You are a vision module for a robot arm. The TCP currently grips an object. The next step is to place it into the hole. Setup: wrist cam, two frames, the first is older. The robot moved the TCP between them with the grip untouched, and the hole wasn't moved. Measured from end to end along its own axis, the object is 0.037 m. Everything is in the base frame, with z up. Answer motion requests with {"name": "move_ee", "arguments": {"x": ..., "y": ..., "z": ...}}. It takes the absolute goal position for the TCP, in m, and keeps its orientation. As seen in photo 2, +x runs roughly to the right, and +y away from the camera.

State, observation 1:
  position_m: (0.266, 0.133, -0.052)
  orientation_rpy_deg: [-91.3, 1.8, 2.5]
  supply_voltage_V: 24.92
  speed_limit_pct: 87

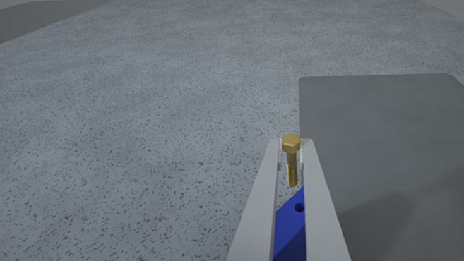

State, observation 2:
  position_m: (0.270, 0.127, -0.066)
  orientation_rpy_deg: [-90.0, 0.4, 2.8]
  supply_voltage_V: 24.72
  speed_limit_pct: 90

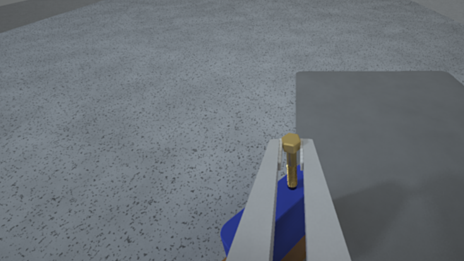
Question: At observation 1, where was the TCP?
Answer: (0.266, 0.133, -0.052)

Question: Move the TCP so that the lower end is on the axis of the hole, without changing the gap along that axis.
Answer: {"name": "move_ee", "arguments": {"x": 0.270, "y": 0.127, "z": -0.066}}

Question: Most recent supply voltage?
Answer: 24.72 V

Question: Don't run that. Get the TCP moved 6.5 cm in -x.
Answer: {"name": "move_ee", "arguments": {"x": 0.205, "y": 0.127, "z": -0.066}}
